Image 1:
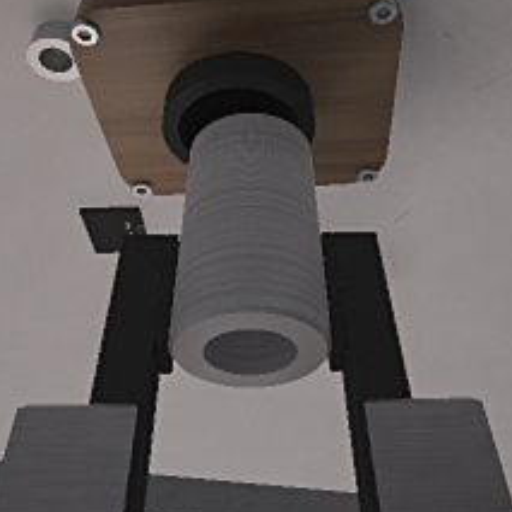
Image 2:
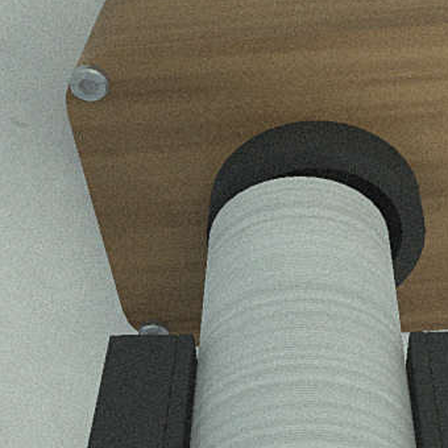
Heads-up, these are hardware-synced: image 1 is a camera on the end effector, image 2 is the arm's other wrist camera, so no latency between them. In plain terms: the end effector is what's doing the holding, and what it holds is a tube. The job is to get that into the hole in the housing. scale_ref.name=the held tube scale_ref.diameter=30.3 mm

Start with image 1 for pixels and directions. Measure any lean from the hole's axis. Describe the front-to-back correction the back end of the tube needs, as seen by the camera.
Leaning away from the camera
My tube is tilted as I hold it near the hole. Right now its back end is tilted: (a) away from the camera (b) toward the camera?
b
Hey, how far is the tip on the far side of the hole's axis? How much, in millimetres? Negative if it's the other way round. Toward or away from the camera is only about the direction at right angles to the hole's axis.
+3.6
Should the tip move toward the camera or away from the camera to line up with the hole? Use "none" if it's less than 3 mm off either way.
toward
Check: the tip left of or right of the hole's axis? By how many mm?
right, 3.0 mm
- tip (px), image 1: [251, 158]
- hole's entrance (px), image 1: [238, 131]
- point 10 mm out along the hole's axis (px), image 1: [238, 162]
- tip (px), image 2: [299, 243]
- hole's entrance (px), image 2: [316, 237]
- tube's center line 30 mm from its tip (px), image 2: [301, 395]
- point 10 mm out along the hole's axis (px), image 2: [317, 276]
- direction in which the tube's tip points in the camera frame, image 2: [-0.03, -0.62, 0.78]
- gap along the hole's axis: 5.8 mm
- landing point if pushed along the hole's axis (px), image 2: [299, 221]
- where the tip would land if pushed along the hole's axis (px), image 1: [250, 141]
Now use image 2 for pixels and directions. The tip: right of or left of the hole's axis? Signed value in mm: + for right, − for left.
-3.0
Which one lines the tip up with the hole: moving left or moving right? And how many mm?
right, 3.0 mm
